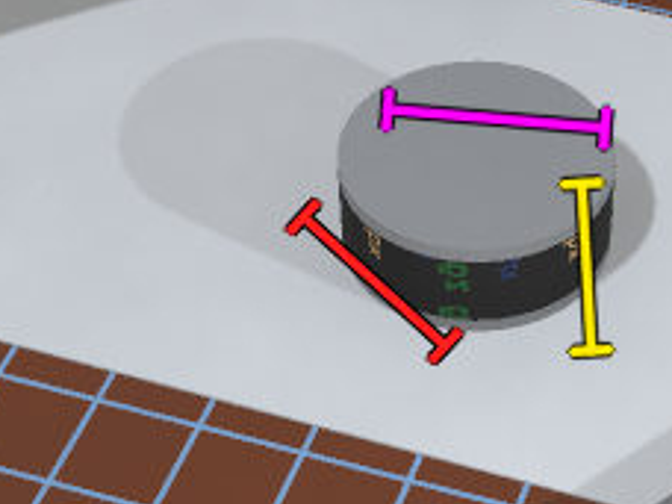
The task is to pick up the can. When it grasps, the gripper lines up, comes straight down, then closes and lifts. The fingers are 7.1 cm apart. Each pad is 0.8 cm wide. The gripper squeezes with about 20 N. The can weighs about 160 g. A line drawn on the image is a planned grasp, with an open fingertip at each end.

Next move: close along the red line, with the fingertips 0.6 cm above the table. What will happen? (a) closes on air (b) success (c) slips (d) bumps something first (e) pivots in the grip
c
